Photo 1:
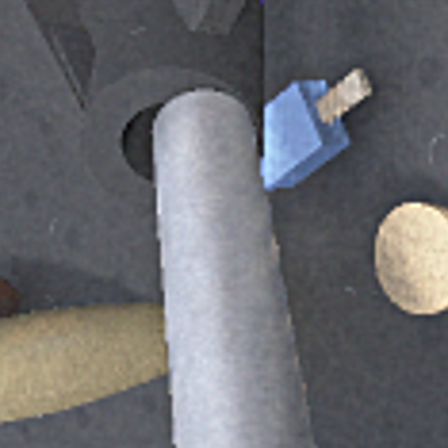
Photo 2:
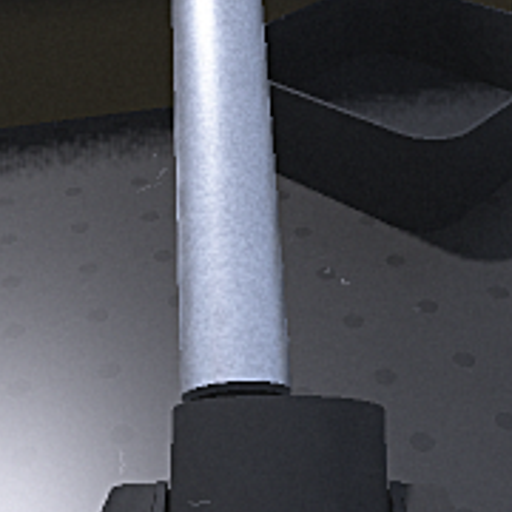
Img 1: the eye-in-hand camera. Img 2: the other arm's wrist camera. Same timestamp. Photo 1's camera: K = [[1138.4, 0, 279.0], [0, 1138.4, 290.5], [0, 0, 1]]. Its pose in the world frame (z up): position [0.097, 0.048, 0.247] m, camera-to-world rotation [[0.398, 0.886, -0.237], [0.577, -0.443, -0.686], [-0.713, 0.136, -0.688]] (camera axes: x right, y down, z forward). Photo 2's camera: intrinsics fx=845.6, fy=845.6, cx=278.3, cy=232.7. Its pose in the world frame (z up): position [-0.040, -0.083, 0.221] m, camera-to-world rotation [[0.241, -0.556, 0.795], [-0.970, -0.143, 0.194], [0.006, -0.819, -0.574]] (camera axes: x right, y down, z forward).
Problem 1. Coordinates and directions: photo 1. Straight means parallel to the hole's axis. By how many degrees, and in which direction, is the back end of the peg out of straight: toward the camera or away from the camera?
1.9°, toward the camera
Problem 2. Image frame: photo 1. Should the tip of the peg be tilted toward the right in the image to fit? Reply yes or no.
yes
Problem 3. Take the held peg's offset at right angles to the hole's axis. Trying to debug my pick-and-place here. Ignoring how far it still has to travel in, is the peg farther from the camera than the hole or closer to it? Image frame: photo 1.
Closer
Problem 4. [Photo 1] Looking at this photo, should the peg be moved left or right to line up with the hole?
It should be moved left.
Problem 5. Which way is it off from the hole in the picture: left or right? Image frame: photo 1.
Right
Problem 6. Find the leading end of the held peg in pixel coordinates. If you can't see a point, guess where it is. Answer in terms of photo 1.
[202, 130]
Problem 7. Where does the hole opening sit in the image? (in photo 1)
[173, 146]
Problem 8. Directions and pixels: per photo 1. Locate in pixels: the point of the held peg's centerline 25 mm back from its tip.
[217, 242]
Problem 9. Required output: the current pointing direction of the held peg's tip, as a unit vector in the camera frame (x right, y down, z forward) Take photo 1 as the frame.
[-0.12, -0.67, 0.73]
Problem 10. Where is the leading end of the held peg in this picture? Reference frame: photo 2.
[237, 401]
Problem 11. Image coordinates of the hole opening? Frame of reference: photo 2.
[278, 410]
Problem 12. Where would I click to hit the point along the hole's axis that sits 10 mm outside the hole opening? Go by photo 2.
[278, 333]
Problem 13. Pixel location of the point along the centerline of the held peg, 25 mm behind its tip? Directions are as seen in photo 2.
[228, 228]
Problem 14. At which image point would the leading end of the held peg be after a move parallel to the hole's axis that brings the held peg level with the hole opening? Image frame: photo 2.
[236, 412]
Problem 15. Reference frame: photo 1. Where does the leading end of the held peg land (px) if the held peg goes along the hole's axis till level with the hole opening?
[203, 124]
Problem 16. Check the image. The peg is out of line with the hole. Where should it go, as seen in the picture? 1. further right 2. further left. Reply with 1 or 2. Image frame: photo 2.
1
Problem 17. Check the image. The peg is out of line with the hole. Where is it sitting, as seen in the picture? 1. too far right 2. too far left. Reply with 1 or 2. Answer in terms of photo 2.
2
